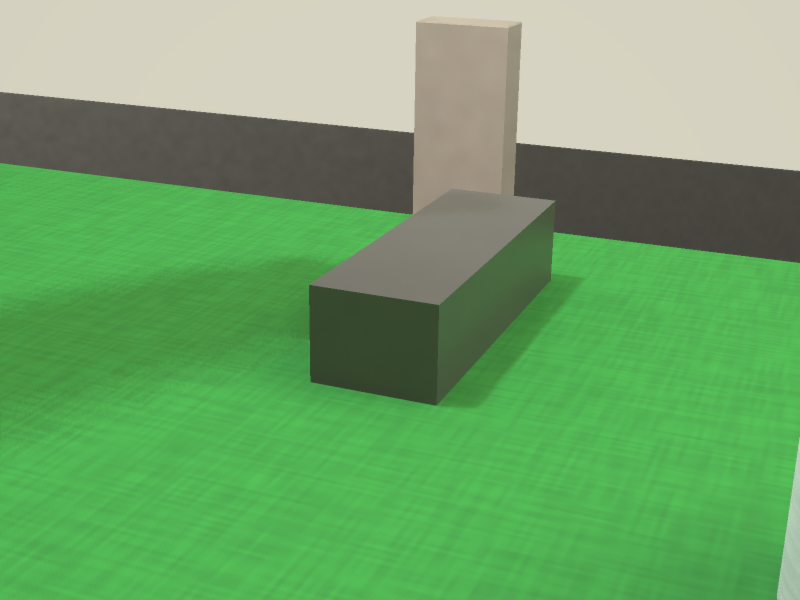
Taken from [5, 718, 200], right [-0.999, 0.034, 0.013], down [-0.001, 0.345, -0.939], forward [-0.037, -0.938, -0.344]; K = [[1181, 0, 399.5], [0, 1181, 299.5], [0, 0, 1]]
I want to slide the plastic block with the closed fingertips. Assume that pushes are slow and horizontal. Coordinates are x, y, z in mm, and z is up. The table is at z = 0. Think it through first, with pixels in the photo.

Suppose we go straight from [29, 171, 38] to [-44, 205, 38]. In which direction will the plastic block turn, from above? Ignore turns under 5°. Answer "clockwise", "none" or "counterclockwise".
Center of mass: [445, 282]
Path: [307, 223] to [463, 245]
Looking along the push, its line passes 6 mm left of the center of mass.
Pushing on the left turns it clockwise.
Answer: clockwise
